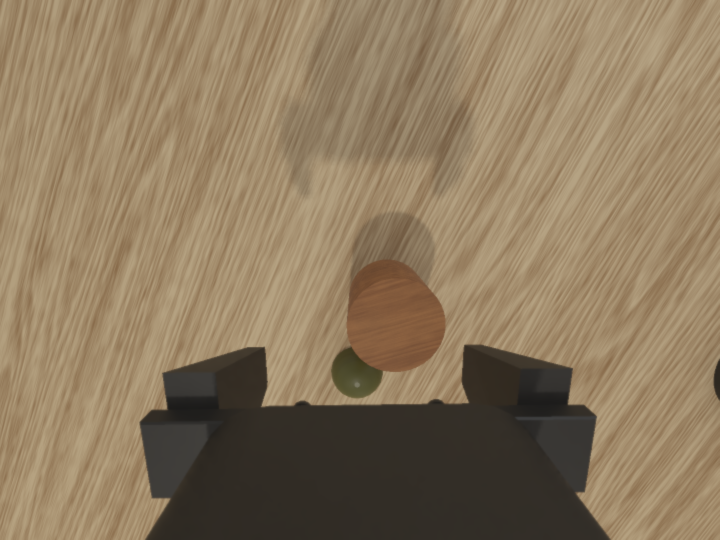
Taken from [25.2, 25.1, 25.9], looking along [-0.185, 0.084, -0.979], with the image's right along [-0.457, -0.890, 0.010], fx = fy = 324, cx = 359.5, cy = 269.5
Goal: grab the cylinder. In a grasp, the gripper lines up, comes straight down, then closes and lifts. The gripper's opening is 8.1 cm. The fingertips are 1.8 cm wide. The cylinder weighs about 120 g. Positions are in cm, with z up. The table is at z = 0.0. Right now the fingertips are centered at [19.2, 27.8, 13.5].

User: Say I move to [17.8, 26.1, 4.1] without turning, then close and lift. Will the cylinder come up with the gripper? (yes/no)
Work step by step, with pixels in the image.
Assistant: Open fingertips: [334, 304] and [449, 303]
Their height above the table: 4.1 cm
Way in: clear.
The fingers overlap it by 2.7 cm from their tips.
Width at the pads: 6.1 cm
Once gripped, the pads press on it head-on.
Weight: about 120 g
Center of mass: [390, 309], 0.6 cm horizontally from the middle of where it's gripped
The pads can hold that.
Answer: yes
